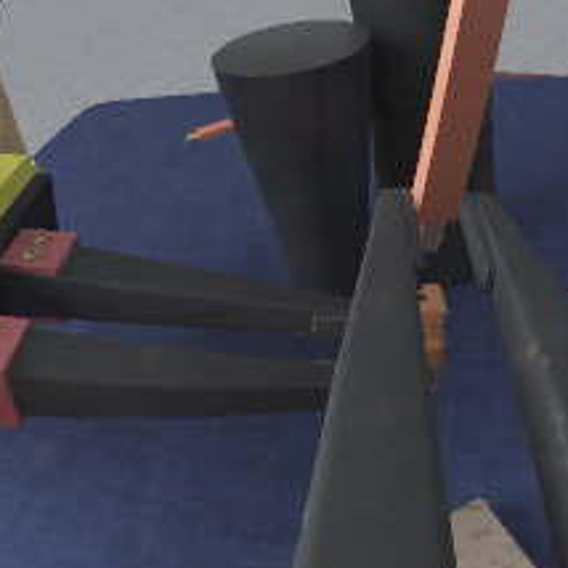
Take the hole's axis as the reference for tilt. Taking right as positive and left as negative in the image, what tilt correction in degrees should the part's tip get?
3.7°

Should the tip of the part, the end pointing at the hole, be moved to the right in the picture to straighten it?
Yes

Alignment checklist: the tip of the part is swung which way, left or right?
left

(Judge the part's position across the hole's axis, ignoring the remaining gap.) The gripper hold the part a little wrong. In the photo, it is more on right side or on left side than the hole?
Right side

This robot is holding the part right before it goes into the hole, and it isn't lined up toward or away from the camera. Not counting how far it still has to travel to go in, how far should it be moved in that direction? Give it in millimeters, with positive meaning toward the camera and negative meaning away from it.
-4 mm

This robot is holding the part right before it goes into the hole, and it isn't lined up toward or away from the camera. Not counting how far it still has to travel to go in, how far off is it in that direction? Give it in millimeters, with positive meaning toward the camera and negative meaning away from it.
+4 mm
